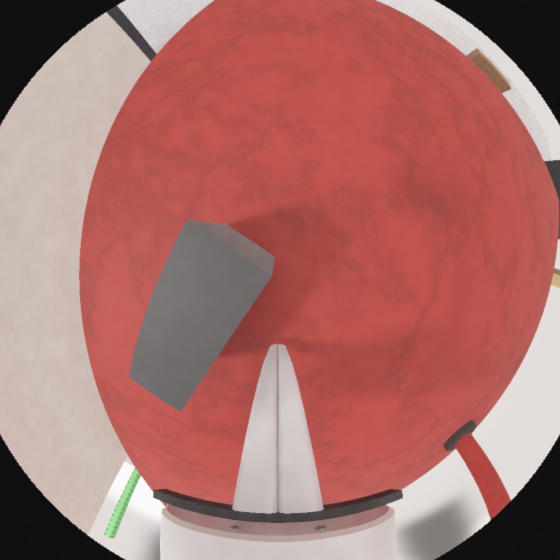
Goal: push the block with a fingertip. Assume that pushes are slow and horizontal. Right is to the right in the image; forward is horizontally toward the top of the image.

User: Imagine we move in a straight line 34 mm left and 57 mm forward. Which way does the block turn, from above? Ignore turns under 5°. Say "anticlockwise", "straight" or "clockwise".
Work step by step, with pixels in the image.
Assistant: The push goes from [277, 345] to [224, 265].
In the image, it goes mostly up.
The center of mass is at [198, 316]. Projected to the push's height, it's at [211, 302].
The push's line passes right of the center of mass.
Pushing up, right of the center of mass, turns it counterclockwise.
Answer: anticlockwise
